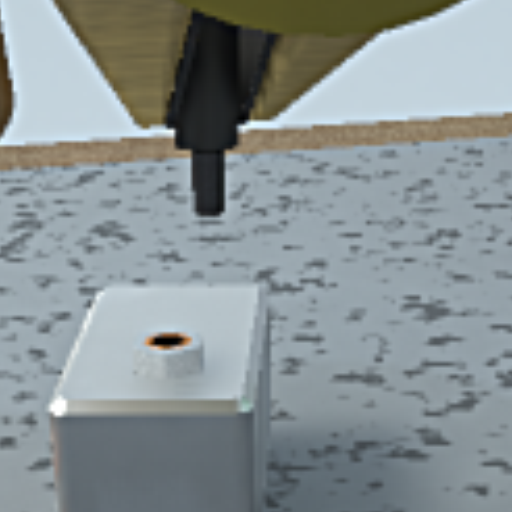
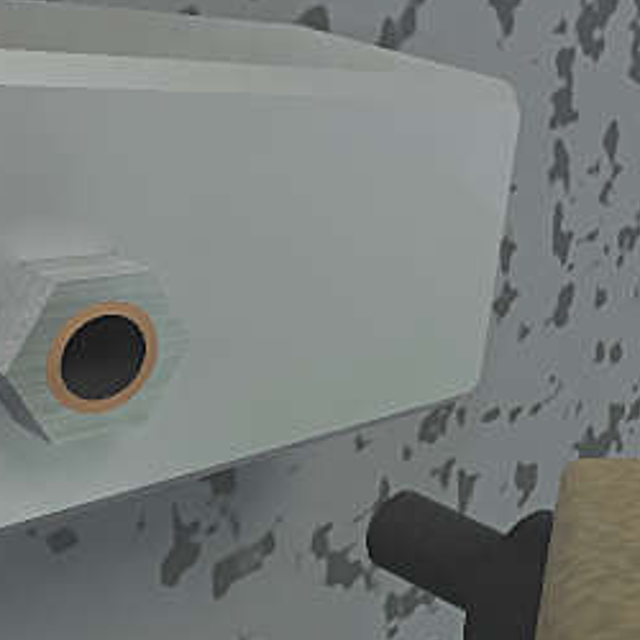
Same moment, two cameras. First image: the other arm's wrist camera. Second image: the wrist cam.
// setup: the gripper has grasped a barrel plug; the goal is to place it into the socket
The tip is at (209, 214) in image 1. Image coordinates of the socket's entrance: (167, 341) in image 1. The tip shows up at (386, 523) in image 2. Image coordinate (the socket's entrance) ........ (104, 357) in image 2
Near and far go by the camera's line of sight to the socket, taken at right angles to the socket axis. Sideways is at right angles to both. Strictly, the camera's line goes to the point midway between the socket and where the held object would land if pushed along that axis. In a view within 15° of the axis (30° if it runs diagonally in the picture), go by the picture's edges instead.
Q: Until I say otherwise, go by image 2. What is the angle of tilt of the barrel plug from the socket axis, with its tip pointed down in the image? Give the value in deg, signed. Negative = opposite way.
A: 2
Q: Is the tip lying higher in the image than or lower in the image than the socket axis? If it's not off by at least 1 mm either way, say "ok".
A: ok
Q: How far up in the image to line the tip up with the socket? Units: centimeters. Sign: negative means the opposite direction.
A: 0.1
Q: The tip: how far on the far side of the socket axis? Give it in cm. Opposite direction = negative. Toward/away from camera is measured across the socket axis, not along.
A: 1.1
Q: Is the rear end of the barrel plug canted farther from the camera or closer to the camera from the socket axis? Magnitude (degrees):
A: 3° farther
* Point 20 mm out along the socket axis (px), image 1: (162, 222)
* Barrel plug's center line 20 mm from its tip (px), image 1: (206, 87)
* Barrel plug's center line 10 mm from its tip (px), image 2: (504, 582)
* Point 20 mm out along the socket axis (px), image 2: (306, 467)
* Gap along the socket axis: 1.9 cm
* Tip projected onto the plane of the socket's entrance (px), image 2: (208, 425)
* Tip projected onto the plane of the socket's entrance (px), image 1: (213, 324)
